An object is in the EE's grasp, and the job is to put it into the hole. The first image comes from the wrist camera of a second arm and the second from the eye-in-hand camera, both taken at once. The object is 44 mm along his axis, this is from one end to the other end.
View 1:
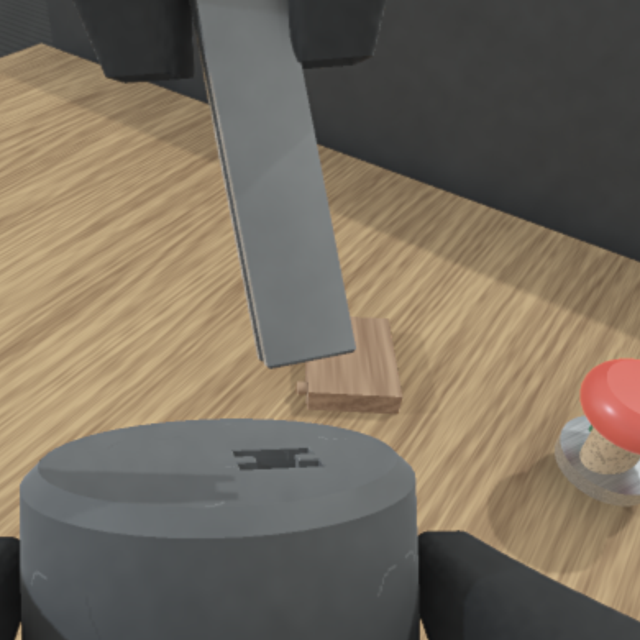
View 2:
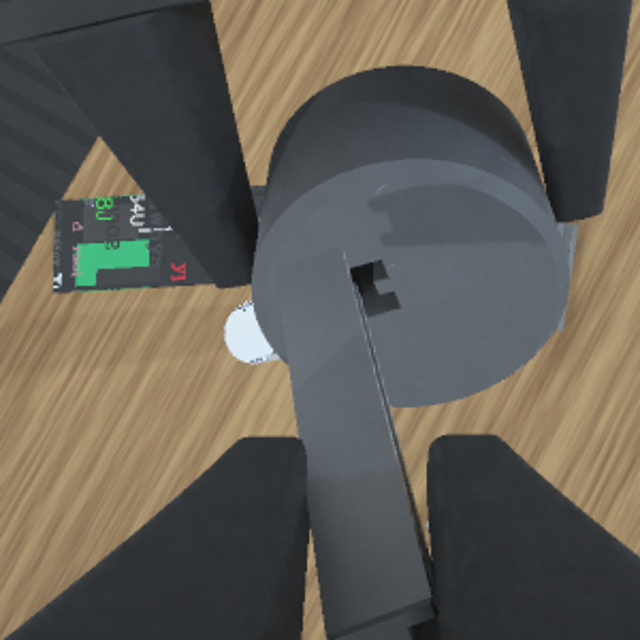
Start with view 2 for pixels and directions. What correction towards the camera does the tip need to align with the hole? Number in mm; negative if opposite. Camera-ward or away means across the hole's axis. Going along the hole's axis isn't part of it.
-12.7
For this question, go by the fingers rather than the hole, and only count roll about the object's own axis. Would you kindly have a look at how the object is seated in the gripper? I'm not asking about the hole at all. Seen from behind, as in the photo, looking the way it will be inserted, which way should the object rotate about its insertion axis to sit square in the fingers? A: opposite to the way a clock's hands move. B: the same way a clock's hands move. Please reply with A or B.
B
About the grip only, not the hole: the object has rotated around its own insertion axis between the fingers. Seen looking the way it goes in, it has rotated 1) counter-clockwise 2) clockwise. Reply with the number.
1
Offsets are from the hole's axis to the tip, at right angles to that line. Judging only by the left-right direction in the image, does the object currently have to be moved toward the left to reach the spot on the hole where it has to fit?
No
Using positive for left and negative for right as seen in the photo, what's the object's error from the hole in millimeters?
+5.2 mm
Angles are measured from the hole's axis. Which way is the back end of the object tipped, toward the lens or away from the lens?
Toward the lens
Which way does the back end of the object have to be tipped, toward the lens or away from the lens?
Away from the lens
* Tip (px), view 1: [304, 356]
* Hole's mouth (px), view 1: [276, 457]
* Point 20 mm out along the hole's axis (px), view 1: [272, 278]
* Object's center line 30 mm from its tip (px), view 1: [243, 37]
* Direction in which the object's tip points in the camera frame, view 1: [0.19, 0.98, -0.01]
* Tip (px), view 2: [318, 281]
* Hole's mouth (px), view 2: [360, 293]
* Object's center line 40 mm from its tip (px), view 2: [384, 603]
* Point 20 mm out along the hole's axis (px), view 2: [361, 408]
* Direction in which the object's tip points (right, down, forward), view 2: [-0.19, -0.43, 0.88]
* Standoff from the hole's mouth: 12.5 mm
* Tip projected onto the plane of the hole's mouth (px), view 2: [321, 217]
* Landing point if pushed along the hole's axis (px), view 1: [307, 493]
